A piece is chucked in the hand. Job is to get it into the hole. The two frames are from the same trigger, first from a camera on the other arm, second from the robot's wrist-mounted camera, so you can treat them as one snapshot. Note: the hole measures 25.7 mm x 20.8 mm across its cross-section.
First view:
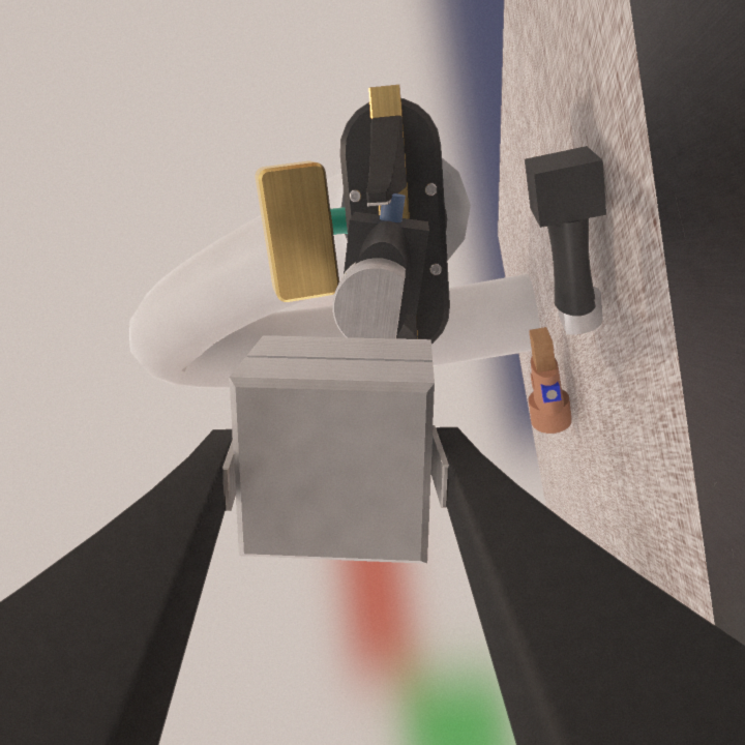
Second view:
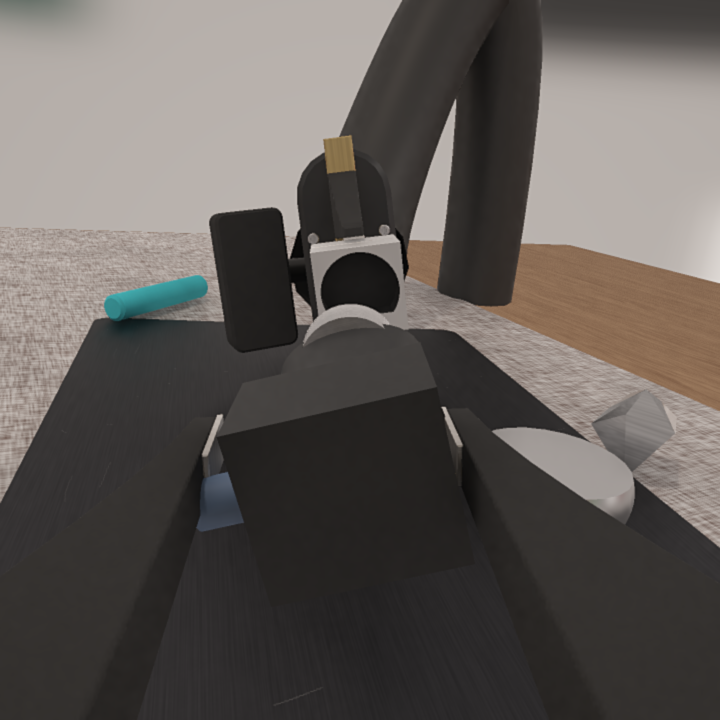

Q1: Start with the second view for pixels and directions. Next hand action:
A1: Tilt the piece's back end 2 deg right, pivoting on its tip. Twist it 7 deg clockwise, as seen from its back end. Shift the piece 5.3 mm right and 2.3 mm toward the top of the picture. Then slide it straight in.
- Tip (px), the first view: (375, 309)
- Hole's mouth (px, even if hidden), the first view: (346, 416)
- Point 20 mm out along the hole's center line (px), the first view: (355, 380)
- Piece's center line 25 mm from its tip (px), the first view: (379, 287)
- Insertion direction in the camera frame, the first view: [-0.06, 0.30, -0.95]
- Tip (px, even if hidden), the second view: (350, 350)
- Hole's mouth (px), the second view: (360, 291)
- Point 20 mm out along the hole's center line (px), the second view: (363, 304)
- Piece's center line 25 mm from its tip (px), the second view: (350, 384)
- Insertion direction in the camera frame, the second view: [-0.05, -0.28, 0.96]
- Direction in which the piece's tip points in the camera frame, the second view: [-0.01, -0.28, 0.96]
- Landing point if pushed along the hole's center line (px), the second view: (343, 299)
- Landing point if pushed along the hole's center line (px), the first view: (356, 386)
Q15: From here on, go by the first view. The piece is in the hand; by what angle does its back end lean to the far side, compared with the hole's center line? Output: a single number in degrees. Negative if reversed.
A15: -2
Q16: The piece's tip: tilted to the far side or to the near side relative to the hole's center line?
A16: Far side
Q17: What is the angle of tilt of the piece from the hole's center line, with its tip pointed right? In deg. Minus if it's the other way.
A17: 1
